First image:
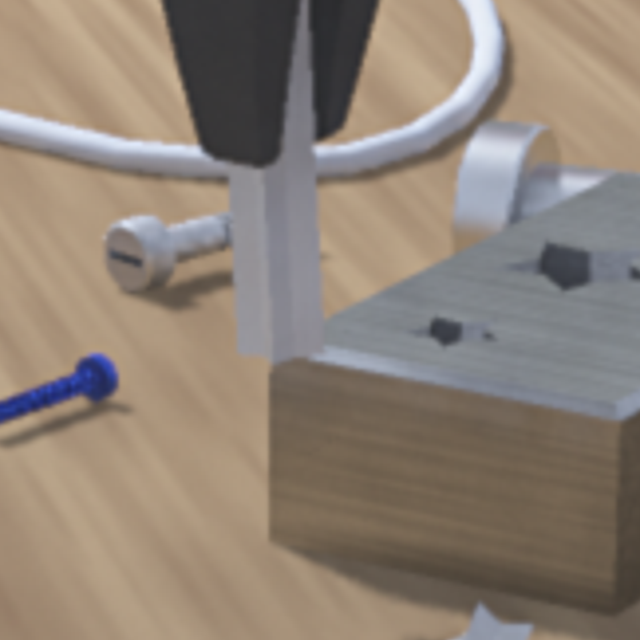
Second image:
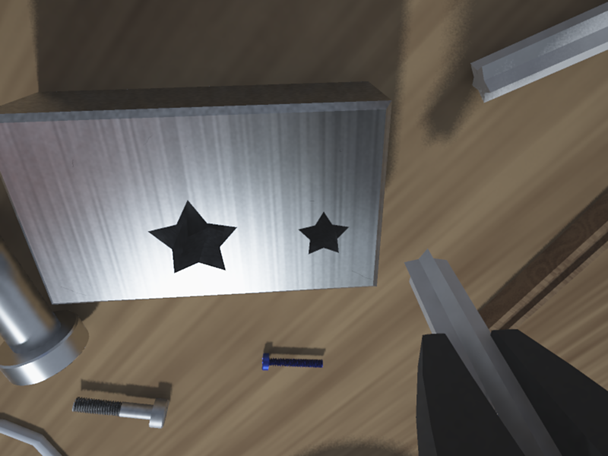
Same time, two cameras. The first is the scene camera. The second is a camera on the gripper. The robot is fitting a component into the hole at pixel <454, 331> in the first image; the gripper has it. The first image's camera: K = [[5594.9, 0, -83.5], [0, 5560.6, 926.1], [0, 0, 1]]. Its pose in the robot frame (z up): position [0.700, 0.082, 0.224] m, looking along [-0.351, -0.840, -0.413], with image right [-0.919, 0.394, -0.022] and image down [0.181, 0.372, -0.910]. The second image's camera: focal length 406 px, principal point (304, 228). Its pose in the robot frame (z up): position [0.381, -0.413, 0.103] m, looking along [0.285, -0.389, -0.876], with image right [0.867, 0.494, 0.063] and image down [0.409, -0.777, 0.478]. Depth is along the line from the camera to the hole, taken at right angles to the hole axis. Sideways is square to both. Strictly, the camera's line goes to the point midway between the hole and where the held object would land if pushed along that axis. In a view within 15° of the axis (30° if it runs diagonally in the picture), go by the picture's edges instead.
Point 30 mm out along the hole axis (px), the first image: (459, 73)
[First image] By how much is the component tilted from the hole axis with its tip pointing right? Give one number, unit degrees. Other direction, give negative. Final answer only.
3
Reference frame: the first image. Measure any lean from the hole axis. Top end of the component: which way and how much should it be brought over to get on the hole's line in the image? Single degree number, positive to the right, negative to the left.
3°
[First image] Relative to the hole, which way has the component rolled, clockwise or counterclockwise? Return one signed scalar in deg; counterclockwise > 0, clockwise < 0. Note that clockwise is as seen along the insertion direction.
0
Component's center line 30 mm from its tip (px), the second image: (481, 376)
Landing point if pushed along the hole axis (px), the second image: (420, 260)
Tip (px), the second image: (424, 266)
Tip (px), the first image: (285, 350)
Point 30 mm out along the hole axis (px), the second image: (343, 328)
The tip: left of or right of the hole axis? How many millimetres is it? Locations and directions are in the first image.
Left, 19 mm
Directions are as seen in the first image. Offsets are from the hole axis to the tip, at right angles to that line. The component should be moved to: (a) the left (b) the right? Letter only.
b
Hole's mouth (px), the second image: (323, 235)
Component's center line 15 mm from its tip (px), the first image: (278, 219)
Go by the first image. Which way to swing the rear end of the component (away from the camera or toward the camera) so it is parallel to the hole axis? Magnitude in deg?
Toward, 2°
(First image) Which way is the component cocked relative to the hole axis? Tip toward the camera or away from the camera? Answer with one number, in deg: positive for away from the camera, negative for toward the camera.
-2
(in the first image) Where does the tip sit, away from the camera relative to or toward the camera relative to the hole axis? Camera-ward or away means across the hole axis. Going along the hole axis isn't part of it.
Toward
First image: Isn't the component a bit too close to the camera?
Yes
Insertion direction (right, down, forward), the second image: [-0.06, -0.48, 0.88]
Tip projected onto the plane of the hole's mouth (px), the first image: (285, 374)
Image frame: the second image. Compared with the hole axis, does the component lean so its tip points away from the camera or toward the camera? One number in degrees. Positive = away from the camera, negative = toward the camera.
-3
